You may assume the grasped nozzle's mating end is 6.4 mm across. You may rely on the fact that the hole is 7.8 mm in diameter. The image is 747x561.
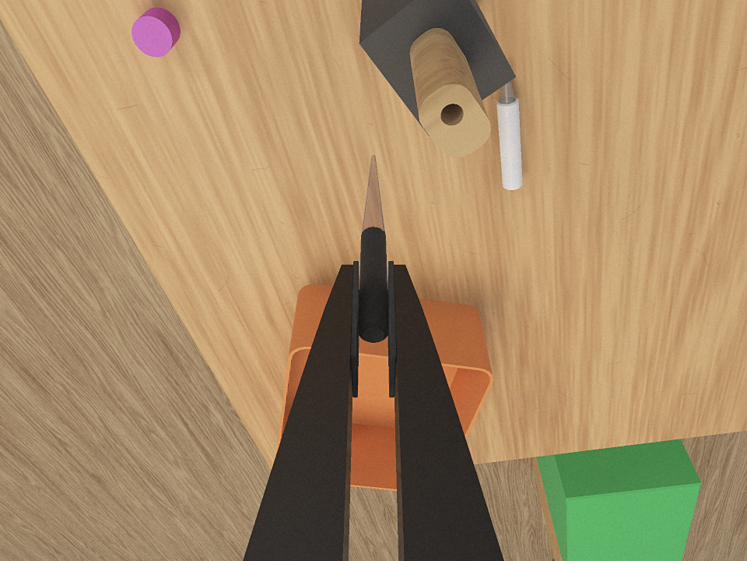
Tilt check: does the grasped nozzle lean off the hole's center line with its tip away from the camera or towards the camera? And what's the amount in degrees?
0 degrees
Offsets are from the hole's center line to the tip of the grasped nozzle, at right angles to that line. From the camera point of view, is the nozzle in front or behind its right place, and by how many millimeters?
Behind, 3.0 mm
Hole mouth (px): (452, 114)
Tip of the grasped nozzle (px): (373, 156)
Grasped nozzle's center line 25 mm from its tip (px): (373, 196)
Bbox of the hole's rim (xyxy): [440, 103, 463, 125]
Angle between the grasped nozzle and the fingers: 8 degrees
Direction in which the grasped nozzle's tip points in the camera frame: [0.00, -0.64, 0.77]
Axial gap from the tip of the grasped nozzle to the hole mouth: 16.0 mm
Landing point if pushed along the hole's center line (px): (373, 134)
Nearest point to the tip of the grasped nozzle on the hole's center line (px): (457, 135)
